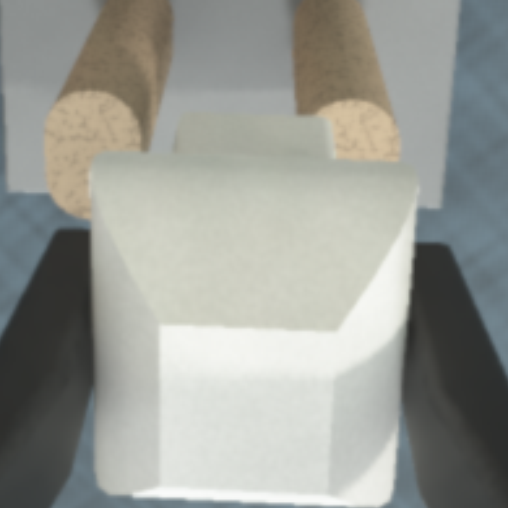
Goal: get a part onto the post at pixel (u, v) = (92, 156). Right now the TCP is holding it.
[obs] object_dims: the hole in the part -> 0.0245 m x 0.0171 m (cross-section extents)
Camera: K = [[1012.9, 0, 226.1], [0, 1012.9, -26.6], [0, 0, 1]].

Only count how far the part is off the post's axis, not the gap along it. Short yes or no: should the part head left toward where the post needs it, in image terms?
Yes
